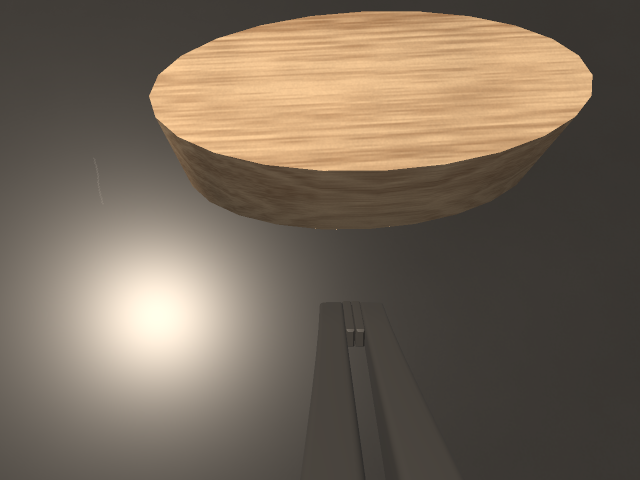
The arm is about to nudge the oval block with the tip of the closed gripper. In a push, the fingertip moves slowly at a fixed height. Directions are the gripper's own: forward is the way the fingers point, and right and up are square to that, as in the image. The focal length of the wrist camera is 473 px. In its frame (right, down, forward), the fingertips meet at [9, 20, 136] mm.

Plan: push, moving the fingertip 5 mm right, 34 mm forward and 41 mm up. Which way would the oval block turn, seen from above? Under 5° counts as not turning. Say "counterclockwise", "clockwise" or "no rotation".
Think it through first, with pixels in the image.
The push goes from [350, 308] to [362, 147].
In the image, it goes mostly up.
The center of mass is at [366, 127]. Projected to the push's height, it's at [368, 115].
The push's line passes through the center of mass.
Pushing up, through the center of mass, slides it with almost no turn.
Answer: no rotation

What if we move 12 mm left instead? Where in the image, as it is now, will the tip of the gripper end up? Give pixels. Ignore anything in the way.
[307, 308]

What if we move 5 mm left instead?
[332, 308]

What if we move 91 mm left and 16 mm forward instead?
[60, 285]

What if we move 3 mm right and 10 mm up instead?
[362, 275]

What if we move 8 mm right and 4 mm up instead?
[379, 295]
